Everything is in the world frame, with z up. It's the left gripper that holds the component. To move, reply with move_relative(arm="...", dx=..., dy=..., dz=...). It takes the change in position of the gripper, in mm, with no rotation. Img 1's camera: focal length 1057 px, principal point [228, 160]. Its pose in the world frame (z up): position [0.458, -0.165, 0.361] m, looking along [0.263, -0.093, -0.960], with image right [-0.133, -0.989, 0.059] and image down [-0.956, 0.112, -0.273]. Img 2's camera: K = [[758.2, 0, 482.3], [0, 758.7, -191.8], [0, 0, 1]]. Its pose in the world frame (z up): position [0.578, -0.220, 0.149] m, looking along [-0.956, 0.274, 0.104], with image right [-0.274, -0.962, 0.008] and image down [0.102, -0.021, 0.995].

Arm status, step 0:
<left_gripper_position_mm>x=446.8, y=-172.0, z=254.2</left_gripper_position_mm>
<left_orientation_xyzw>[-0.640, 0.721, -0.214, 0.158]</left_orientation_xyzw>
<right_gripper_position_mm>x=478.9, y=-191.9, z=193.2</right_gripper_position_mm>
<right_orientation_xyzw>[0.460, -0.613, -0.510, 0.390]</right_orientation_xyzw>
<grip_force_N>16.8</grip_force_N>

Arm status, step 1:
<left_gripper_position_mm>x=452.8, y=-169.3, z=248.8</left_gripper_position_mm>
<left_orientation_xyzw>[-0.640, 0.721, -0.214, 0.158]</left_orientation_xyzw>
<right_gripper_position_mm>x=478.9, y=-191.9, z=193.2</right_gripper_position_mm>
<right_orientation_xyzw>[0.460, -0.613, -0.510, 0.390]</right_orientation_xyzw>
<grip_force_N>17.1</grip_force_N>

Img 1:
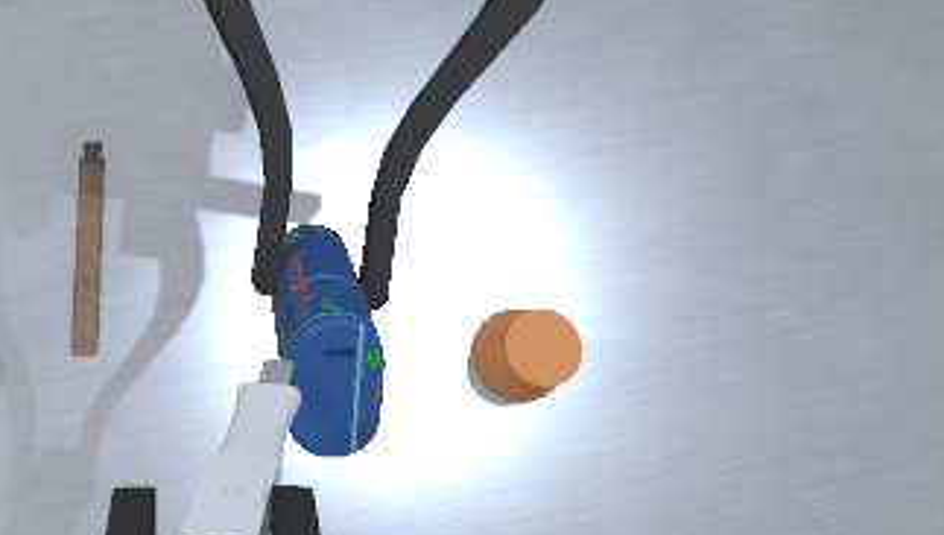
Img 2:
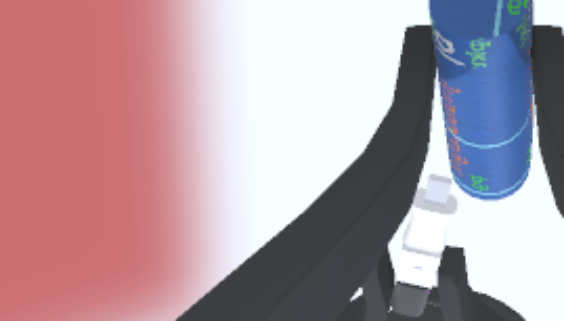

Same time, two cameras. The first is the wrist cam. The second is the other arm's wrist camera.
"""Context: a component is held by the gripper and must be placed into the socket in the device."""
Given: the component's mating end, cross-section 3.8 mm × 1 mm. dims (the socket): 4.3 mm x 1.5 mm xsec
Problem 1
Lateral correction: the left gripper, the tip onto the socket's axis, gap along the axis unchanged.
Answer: move_relative(arm="left", dx=-1.2, dy=-8.1, dz=0.3)
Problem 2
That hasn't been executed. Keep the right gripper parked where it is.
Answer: move_relative(arm="right", dx=0.0, dy=0.0, dz=0.0)
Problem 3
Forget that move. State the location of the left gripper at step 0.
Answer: x=446.8, y=-172.0, z=254.2
